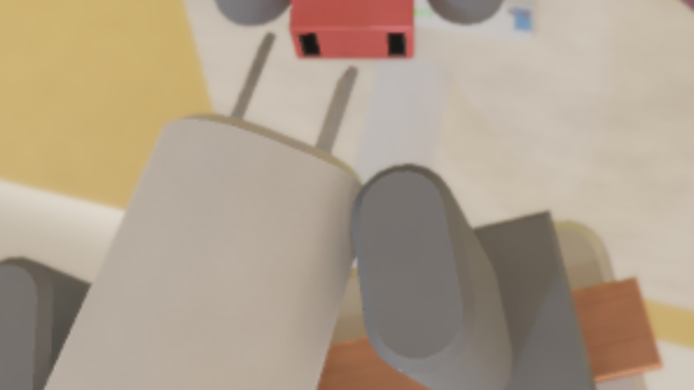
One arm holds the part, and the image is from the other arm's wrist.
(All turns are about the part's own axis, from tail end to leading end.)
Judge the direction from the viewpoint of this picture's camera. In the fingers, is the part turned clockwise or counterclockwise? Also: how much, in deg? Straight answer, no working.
Clockwise, 33°
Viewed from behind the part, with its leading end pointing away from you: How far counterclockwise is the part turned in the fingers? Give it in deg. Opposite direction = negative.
-33
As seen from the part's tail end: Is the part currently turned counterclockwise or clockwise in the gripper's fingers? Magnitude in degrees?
Clockwise, 33°
